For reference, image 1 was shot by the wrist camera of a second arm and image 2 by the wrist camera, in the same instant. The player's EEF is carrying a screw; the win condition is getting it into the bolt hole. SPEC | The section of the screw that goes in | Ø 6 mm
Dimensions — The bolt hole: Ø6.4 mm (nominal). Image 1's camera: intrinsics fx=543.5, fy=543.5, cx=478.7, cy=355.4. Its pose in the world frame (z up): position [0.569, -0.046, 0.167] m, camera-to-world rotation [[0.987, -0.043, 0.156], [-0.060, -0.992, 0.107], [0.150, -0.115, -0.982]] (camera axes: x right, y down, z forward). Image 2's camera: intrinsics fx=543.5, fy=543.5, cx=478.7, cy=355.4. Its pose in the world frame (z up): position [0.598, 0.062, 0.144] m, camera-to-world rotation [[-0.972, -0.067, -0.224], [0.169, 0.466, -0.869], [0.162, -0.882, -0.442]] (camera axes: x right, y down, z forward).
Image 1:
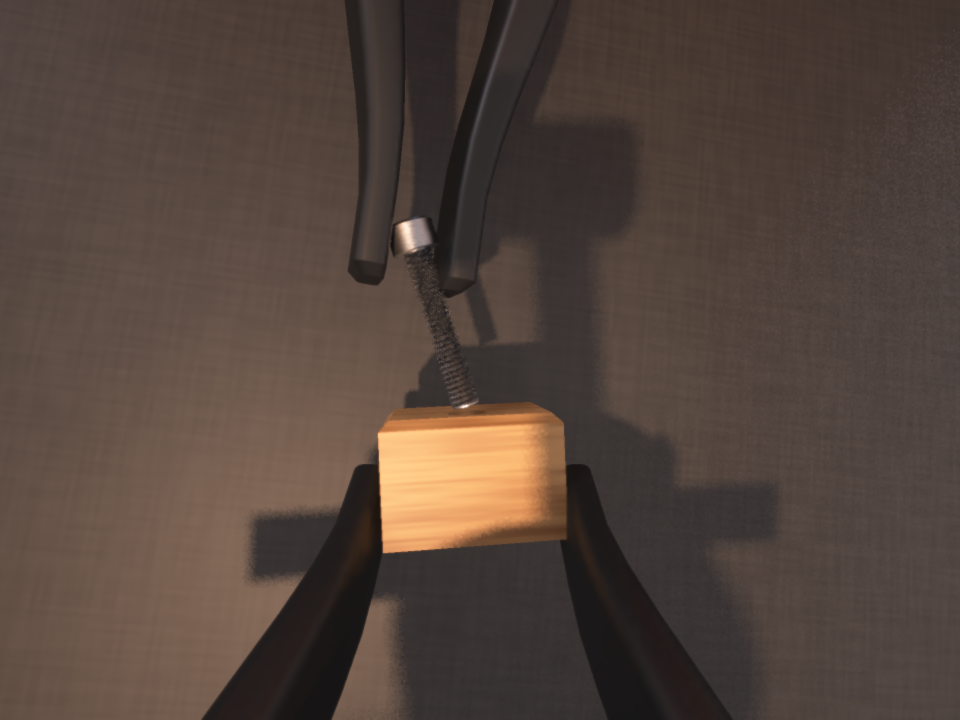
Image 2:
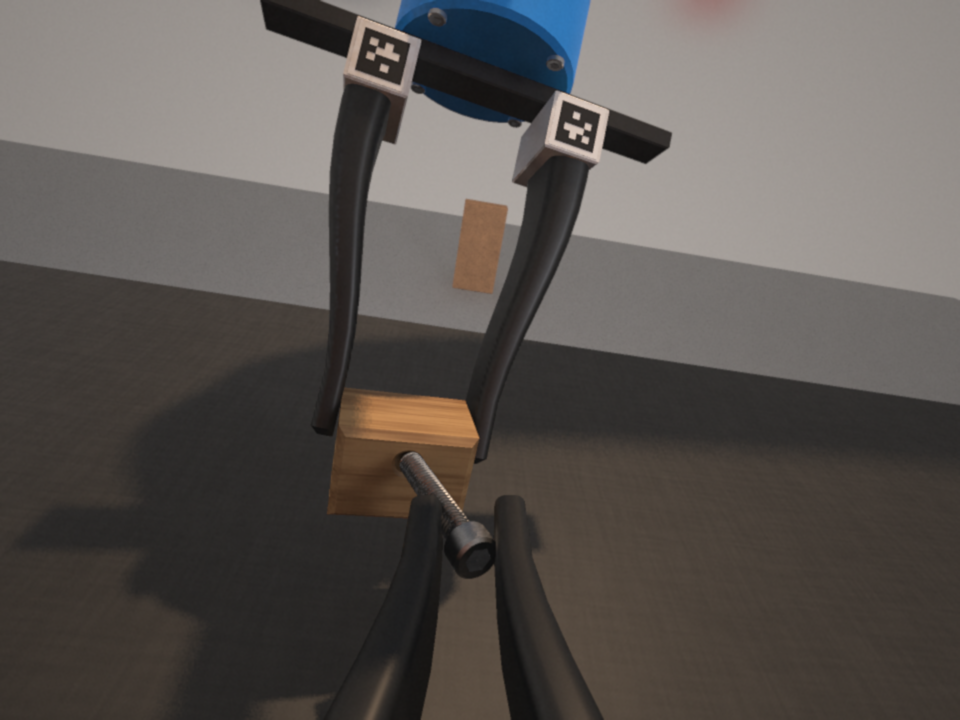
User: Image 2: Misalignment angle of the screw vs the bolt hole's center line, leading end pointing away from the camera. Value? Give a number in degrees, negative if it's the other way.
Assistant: -1

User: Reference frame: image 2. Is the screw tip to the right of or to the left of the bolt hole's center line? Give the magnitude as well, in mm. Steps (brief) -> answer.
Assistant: Leading end at (410, 462), bolt hole at (407, 464)
Gap along the axis ≈ 1.8 mm
Pushed straight in, it lands at (409, 458)
Its miss has a component of 2.7 px to the right
Scale that way ≈ 4.08 px/mm
Offset = 2.7 / 4.08 = 0.7 mm
=> 0.7 mm right

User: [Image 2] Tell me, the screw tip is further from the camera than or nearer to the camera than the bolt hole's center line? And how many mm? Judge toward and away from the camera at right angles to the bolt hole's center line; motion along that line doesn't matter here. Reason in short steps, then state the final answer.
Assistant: Image 2: leading end at (410, 462), bolt hole at (407, 464)
Image 1: leading end at (466, 404), bolt hole at (467, 412)
Let g be the gap along the axis, d the offset away from image 2's camera, and s the offset to the right in image 2
s ≈ 0.7 mm
In image 2 it looks -0.3 mm out along the axis: 0.53 g + 0.84 d = -0.3
In image 1 it looks 1.6 mm out along the axis: 0.99 g + 0.11 d - 0.04 s = 1.6
Solving: g = 1.8 mm, d = -1.5 mm
=> 1.5 mm nearer

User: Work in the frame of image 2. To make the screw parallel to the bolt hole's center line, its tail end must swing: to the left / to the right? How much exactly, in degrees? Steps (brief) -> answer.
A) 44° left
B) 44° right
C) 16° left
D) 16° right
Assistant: Leading end at (410, 462)
30 mm back along its center line: (462, 536)
If it were straight, that would be at (421, 545)
The difference has a component of 41.7 px to the right
At about 5.13 px/mm, that's 41.7 / 5.13 = 8.1 mm
Its tail end leans asin(8.1 / 30) = 16° that way, so its leading end points to the left
=> C

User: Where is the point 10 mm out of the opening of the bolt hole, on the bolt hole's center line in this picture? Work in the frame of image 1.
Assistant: (465, 363)

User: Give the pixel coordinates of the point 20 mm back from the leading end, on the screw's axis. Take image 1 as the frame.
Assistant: (435, 308)

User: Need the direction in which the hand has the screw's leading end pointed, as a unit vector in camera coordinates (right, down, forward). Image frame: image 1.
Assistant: [0.30, 0.95, 0.09]

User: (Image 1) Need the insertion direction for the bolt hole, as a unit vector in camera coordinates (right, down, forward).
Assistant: [0.04, 1.00, 0.01]

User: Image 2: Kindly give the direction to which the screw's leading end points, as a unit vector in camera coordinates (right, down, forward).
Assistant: [-0.45, -0.33, 0.83]

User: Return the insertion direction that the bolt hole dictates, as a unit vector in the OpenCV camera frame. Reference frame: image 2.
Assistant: [-0.19, -0.36, 0.92]

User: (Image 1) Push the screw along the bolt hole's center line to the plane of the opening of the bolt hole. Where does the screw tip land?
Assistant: (466, 413)
